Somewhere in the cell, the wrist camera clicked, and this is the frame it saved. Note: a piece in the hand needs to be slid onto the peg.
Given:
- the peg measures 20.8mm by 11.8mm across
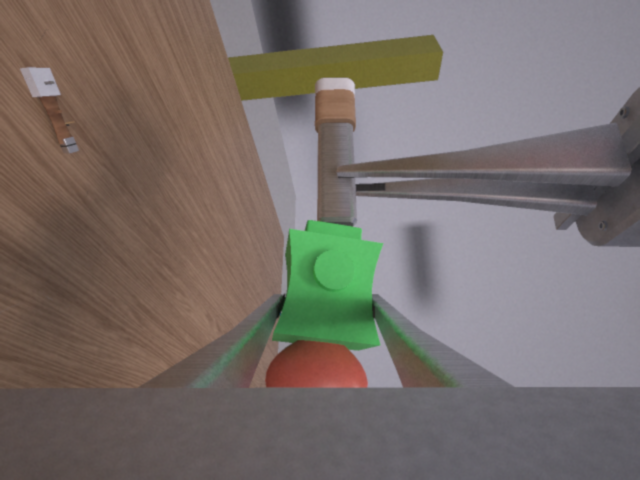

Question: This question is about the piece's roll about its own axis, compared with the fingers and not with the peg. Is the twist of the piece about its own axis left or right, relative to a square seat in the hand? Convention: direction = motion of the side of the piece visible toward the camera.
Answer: right
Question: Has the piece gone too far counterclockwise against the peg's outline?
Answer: No
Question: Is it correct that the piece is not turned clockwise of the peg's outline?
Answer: No
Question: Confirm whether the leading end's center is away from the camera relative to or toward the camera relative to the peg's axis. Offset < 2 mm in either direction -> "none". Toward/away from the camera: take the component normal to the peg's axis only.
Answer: toward
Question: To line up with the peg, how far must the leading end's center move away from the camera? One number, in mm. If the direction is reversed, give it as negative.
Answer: +10
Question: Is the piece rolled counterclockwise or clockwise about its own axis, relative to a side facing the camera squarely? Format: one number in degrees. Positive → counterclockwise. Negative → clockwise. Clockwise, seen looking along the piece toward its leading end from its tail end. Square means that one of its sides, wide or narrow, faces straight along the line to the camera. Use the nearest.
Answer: -8
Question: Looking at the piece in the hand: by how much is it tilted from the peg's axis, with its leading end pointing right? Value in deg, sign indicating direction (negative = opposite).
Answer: +6
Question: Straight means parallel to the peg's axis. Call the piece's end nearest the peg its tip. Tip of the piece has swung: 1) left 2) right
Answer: 2
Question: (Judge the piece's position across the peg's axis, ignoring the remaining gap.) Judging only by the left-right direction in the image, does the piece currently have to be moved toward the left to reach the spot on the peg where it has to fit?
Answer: No
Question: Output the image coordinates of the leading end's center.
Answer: (331, 230)
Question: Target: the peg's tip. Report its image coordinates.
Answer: (337, 225)
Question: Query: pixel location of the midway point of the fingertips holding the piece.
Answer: (325, 298)
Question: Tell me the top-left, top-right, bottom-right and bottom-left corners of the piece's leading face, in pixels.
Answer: (307, 219), (362, 227), (353, 241), (303, 233)
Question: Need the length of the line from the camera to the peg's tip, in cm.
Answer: 17.0 cm
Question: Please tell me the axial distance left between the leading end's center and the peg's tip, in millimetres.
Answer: 8 mm
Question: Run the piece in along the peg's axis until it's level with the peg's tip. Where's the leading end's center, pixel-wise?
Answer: (331, 216)
